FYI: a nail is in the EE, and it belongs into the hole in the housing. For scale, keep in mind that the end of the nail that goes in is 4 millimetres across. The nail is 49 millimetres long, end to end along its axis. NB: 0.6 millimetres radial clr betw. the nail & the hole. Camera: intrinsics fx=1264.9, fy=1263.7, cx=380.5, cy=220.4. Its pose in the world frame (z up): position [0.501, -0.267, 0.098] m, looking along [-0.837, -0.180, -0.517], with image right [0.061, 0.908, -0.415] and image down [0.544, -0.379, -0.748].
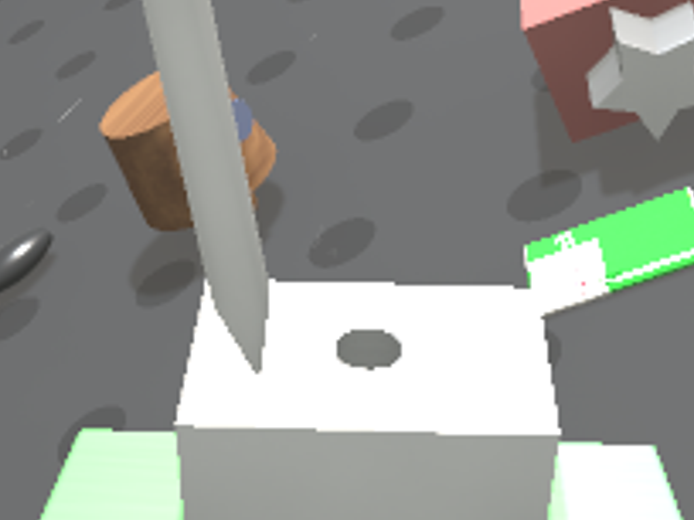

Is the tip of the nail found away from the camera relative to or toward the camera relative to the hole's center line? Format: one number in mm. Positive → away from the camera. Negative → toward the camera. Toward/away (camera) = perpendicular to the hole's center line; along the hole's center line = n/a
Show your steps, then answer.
Tip at (257, 371), hole at (369, 340)
Gap along the axis ≈ 1.7 mm
Pushed straight in, it lands at (258, 390)
Its miss has a component of 49.3 px toward the camera
Scale that way ≈ 8.79 px/mm
Offset = 49.3 / 8.79 = 5.6 mm
So: -5.6

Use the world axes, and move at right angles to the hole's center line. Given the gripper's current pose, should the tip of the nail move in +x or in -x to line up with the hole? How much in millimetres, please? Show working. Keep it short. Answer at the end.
Move right ≈ 8.0 mm, along [0.02, 0.90, -0.44]
Move away from the camera ≈ 5.6 mm, along [-1.00, 0.02, -0.01]
x: 8.0 × 0.02 + 5.6 × -1.0 = -5.4 mm
So: -x, 5.4 mm

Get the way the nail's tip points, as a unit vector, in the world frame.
[0.10, -0.29, -0.95]

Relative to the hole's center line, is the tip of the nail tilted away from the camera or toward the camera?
toward

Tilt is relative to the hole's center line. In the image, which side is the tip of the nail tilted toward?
Right

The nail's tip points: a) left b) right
b
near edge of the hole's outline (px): (370, 362)
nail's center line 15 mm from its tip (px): (215, 180)
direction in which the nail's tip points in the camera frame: [0.14, 0.88, 0.46]
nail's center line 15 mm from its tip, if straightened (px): (251, 188)
